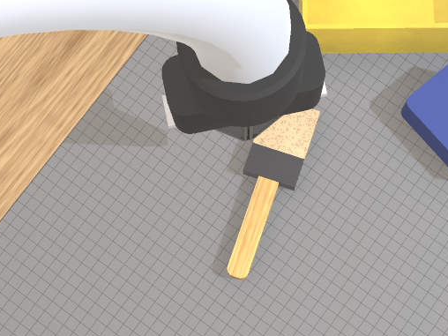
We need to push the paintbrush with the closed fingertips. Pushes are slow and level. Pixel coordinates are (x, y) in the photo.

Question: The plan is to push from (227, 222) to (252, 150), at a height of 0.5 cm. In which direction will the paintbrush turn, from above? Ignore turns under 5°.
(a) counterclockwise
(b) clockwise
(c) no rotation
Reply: b
